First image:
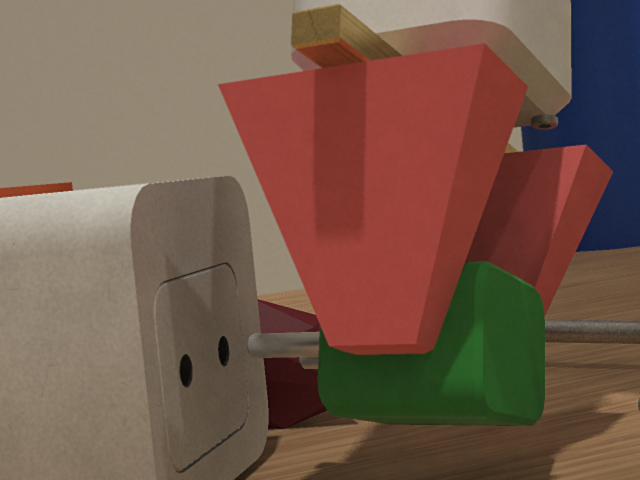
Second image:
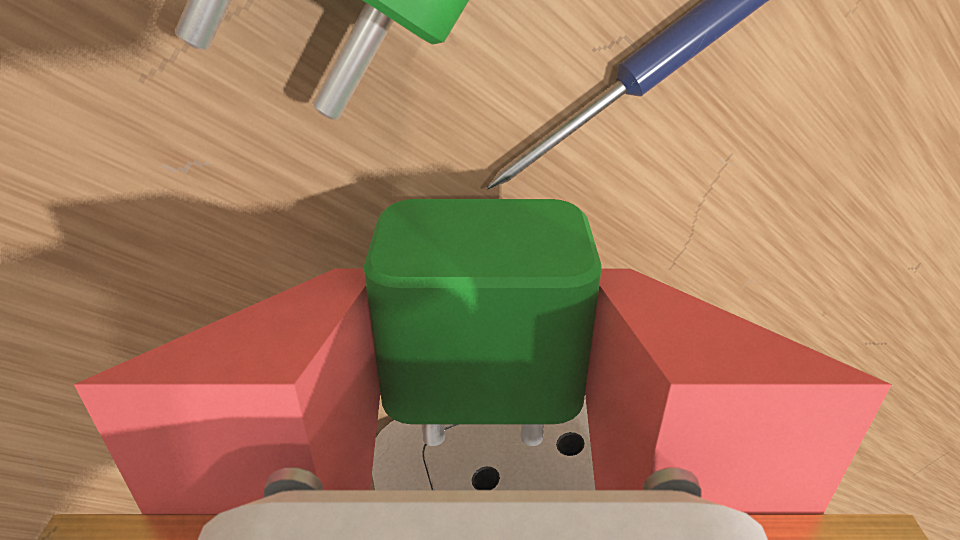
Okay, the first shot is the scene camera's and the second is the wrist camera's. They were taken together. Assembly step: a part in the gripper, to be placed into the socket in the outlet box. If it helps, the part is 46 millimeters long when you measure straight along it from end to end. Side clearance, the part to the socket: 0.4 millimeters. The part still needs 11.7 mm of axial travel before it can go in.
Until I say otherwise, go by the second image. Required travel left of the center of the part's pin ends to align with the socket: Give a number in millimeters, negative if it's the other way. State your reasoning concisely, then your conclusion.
Tip at (482, 438), socket at (528, 461)
Gap along the axis ≈ 11.7 mm
Pushed straight in, it lands at (494, 473)
Its miss has a component of 36.2 px left
Scale that way ≈ 4.86 px/mm
Offset = 36.2 / 4.86 = 7.4 mm
Answer: -7.4
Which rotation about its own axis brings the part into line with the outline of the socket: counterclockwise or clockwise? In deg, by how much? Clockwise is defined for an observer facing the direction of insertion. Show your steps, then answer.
Across its tip, its midline runs from (423, 438) to (542, 438)
Matched to the socket, that would run from (424, 453) to (538, 424)
So it's rolled about 18° clockwise
Answer: Counterclockwise, 18 degrees
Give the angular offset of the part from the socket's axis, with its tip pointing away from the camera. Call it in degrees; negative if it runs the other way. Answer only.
-1
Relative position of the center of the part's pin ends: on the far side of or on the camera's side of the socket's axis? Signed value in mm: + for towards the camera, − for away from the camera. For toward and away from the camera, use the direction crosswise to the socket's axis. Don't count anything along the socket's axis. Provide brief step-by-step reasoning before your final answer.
The second image: tip at (482, 438), socket at (528, 461)
The first image: tip at (278, 352), socket at (205, 360)
Let g be the gap along the axis, d the offset away from the second image's camera, and s the offset to the right in the second image
s ≈ -7.5 mm
In the second image it looks 6.2 mm out along the axis: 0.58 g + 0.81 d + 0.04 s = 6.2
In the first image it looks 13.6 mm out along the axis: 0.93 g + 0.03 d - 0.37 s = 13.6
Solving: g = 11.7 mm, d = -0.3 mm
Answer: 0.3
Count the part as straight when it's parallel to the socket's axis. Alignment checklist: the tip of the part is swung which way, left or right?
left
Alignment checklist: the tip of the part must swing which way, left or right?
right
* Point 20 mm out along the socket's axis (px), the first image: (310, 355)
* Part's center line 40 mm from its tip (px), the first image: (481, 347)
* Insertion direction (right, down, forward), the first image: [-0.96, 0.08, 0.27]
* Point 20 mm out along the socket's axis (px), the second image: (511, 398)
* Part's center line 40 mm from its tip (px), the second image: (482, 267)
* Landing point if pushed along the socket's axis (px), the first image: (220, 355)
